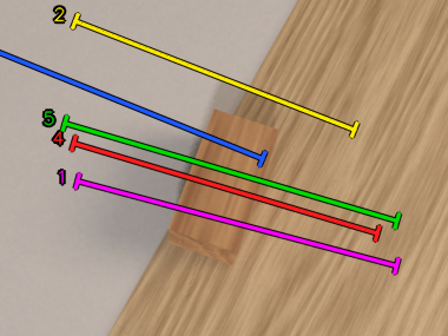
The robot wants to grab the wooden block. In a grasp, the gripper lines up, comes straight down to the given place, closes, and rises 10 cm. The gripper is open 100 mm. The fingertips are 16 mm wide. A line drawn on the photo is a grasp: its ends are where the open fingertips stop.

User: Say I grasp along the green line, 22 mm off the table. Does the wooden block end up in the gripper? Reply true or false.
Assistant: false
